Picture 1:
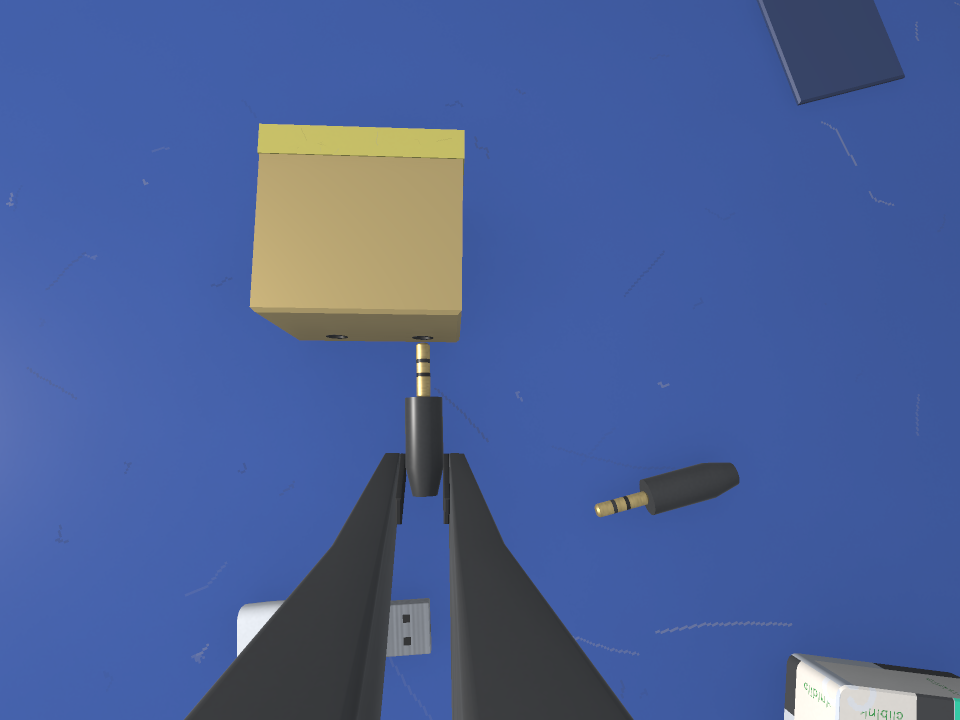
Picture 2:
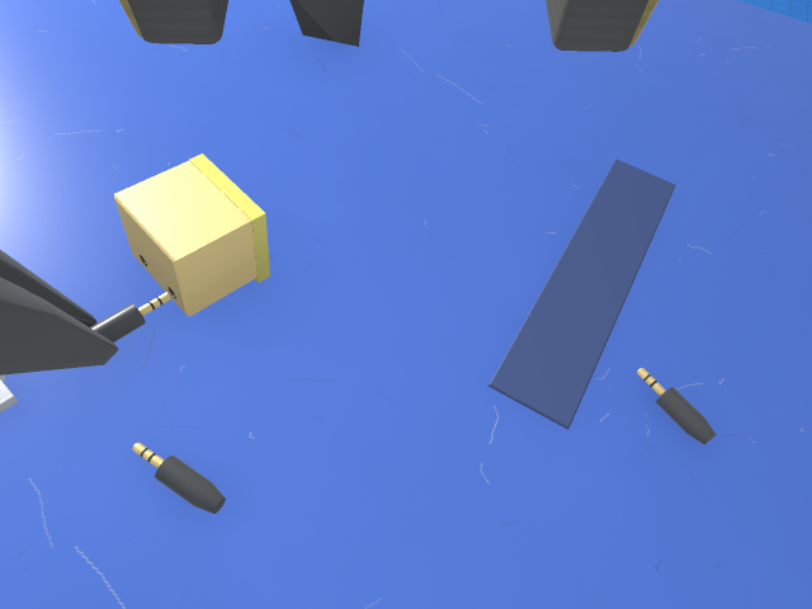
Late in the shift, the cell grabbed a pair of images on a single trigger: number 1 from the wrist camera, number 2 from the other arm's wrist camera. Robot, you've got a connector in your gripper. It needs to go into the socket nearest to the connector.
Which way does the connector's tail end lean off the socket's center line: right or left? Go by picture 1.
right

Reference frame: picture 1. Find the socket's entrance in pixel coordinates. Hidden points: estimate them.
(422, 337)

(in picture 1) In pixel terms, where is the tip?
(422, 343)

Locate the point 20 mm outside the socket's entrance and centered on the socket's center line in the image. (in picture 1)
(421, 416)

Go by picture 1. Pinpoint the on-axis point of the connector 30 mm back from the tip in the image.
(424, 462)

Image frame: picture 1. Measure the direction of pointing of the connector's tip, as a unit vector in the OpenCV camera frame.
[-0.03, -0.99, 0.14]

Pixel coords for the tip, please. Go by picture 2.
(169, 295)

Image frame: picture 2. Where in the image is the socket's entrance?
(172, 292)

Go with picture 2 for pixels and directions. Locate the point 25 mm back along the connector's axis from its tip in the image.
(112, 328)

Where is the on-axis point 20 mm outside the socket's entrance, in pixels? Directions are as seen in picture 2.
(126, 318)

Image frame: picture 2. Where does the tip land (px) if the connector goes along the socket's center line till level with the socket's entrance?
(172, 293)

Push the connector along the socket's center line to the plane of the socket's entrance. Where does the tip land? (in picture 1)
(422, 338)
